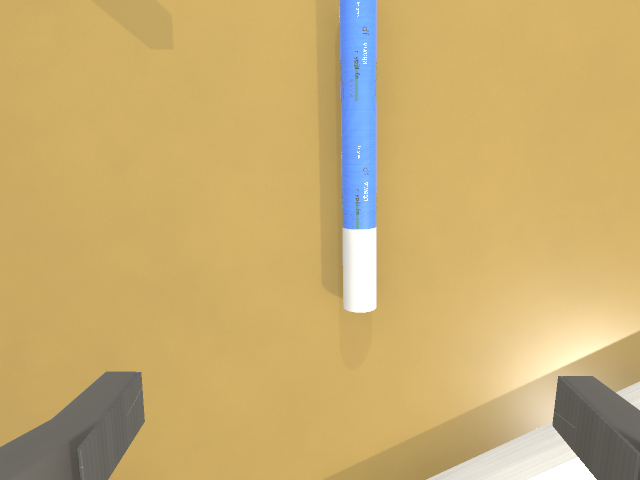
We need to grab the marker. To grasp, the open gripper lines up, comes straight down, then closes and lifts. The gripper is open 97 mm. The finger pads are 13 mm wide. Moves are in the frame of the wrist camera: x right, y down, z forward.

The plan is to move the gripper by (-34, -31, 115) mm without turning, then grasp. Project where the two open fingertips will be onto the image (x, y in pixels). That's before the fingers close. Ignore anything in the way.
(160, 253) and (364, 255)

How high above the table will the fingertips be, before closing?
10 mm

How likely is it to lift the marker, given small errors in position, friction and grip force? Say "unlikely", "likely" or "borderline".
unlikely

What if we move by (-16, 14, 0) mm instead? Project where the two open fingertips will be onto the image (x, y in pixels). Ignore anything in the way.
(74, 456) and (486, 460)

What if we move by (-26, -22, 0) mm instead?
(31, 305) and (443, 309)

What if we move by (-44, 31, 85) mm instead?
(114, 403) and (348, 405)
